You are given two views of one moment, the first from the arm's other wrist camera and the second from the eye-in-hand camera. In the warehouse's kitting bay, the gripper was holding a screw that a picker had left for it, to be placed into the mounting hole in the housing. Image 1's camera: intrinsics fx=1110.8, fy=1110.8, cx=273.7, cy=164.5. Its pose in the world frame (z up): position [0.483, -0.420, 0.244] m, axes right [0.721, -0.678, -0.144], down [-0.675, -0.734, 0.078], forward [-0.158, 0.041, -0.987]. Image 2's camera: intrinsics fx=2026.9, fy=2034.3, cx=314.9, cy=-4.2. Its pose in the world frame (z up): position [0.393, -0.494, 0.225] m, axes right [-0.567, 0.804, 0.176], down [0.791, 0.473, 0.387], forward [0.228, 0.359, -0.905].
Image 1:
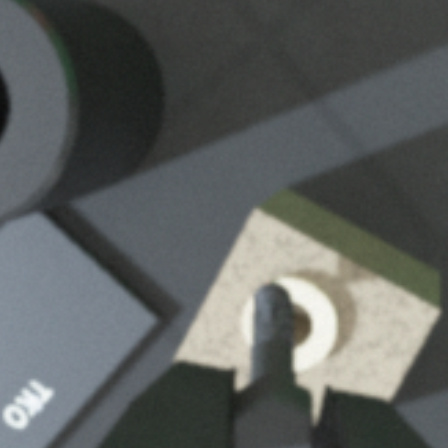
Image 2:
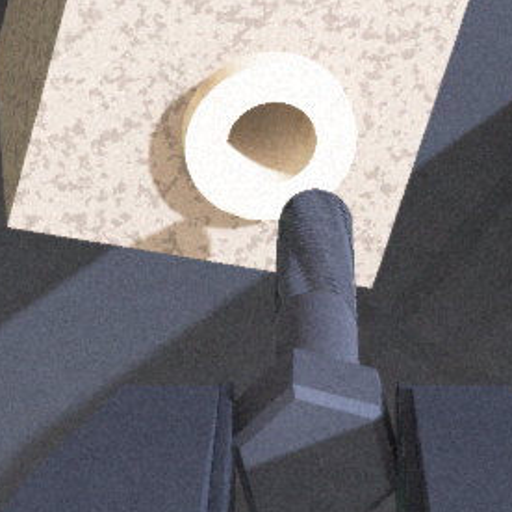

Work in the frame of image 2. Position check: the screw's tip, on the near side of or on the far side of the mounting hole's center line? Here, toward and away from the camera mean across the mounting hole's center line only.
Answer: Far side
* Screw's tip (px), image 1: (273, 300)
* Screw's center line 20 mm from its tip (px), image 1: (272, 358)
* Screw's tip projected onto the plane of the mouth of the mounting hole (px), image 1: (278, 292)
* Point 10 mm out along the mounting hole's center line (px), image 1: (279, 340)
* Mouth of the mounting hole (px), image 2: (271, 143)
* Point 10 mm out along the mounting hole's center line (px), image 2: (292, 202)

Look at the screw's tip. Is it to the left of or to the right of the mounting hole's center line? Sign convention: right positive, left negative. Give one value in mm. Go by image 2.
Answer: 1.2

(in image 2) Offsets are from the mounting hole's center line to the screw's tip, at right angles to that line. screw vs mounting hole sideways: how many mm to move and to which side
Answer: 1.2 mm, left

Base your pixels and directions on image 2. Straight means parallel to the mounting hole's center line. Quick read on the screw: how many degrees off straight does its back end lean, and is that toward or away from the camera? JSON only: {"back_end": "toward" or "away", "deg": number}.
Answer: {"back_end": "toward", "deg": 11}

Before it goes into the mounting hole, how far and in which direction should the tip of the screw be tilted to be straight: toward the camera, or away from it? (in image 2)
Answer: 11° toward the camera
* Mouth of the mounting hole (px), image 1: (289, 325)
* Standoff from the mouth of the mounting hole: 5.5 mm
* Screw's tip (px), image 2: (315, 221)
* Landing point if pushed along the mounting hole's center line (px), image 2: (303, 189)

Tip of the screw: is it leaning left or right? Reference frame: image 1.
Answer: Left.

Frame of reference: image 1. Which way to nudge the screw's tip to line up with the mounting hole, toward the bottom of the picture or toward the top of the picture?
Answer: Down

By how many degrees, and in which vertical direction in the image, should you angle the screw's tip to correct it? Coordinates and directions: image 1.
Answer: 10° down

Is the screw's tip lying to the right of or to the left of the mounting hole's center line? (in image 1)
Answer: Left
